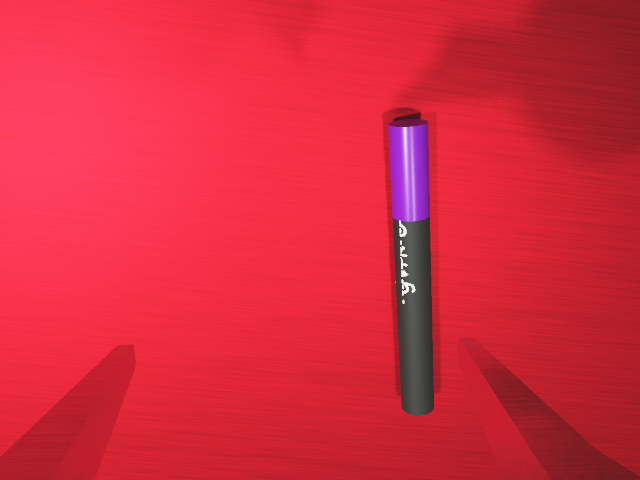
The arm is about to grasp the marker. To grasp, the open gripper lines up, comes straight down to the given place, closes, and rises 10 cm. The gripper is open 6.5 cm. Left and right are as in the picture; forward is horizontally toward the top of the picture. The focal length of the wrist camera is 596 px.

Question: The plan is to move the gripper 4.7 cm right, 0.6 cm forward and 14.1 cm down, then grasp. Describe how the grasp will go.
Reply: It's held firmly, and lifts cleanly.

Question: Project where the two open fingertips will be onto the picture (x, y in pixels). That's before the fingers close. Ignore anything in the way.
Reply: [328, 158] and [481, 157]

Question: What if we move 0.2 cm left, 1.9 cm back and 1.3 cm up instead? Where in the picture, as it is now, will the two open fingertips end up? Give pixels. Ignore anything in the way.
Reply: [117, 477] and [456, 467]

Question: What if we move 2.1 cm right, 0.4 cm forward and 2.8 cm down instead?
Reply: [250, 276] and [515, 271]

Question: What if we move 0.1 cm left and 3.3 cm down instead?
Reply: [162, 283] and [419, 279]

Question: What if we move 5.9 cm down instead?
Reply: [184, 244] and [406, 241]

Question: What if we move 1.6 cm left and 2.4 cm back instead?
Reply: [69, 453] and [373, 444]
